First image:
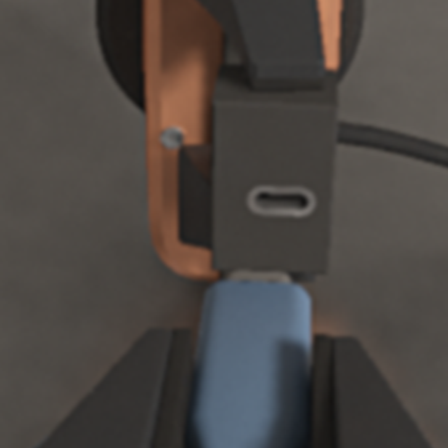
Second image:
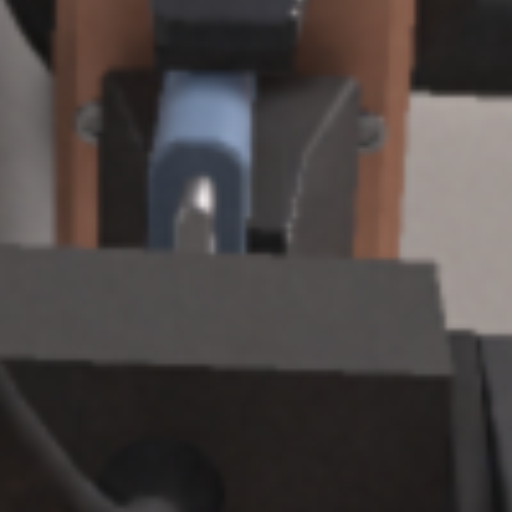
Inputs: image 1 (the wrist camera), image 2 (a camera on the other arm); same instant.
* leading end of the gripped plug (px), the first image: x=259, y=279
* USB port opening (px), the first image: x=281, y=201
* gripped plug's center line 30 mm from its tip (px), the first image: x=249, y=408
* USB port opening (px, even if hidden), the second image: x=175, y=366
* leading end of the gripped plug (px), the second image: x=193, y=259
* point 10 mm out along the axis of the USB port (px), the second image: x=182, y=305
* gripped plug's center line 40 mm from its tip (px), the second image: x=210, y=97
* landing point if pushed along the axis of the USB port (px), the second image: x=177, y=403
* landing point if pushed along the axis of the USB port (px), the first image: x=264, y=199
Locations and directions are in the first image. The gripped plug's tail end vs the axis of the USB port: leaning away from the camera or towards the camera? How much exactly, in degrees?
0°
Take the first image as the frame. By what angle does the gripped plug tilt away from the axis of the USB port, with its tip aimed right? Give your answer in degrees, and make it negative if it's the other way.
0
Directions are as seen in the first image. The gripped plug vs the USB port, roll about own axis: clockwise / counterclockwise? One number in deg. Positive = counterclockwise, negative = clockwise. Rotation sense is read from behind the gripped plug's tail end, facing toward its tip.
0
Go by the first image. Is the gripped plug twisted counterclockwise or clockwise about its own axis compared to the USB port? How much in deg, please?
0°
